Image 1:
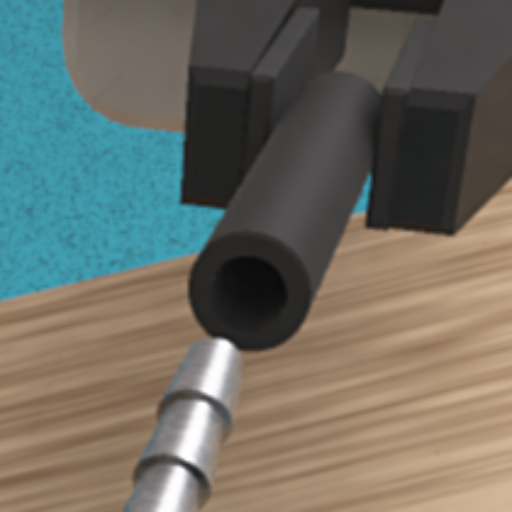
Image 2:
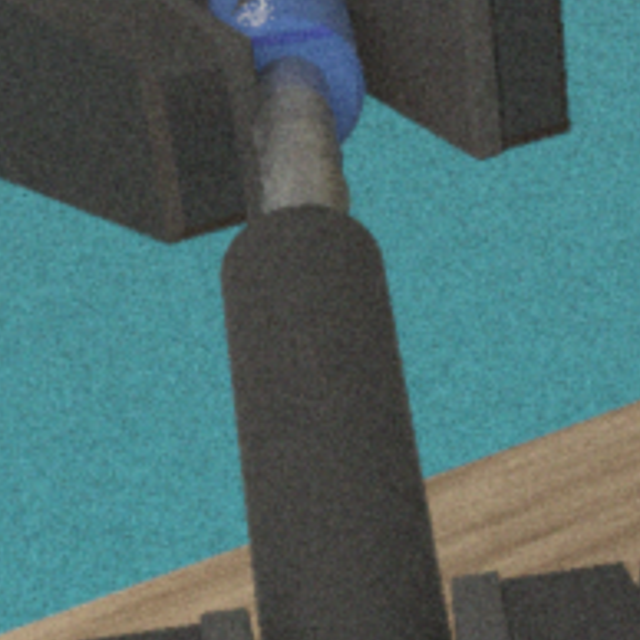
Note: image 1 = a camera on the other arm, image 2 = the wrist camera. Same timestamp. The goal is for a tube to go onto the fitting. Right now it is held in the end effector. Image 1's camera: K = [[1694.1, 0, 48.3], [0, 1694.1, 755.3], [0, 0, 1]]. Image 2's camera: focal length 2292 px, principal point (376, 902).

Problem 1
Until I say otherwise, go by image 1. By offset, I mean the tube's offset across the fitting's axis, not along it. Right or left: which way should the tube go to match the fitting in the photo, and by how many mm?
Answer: Left, 1 mm

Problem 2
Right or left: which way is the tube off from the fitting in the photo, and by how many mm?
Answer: Right, 1 mm

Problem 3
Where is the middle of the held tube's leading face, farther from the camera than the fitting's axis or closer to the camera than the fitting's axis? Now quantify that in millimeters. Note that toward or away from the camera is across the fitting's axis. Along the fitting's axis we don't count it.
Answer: 1 mm closer

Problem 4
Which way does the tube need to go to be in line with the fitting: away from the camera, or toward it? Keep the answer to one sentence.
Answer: It needs to go away from the camera.

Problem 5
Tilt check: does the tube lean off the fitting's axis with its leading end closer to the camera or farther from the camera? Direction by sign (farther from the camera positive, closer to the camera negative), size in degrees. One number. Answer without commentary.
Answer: -15

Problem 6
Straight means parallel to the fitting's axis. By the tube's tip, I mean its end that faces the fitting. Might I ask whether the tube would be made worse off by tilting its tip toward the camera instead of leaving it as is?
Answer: Yes
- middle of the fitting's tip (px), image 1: (214, 362)
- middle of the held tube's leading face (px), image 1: (248, 294)
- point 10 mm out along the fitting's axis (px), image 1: (242, 284)
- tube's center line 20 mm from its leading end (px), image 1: (292, 210)
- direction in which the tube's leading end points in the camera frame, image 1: [-0.29, 0.58, -0.76]
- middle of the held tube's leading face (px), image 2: (301, 271)
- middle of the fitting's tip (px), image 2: (312, 237)
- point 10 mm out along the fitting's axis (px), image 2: (321, 297)
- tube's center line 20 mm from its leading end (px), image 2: (334, 491)
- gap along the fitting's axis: 8 mm
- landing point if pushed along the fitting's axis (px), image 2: (295, 226)
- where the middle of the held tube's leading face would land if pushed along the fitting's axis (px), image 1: (226, 355)

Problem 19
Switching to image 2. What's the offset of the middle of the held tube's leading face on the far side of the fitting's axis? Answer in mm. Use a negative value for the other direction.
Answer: -1

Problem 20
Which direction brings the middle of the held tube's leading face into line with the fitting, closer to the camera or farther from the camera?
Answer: farther
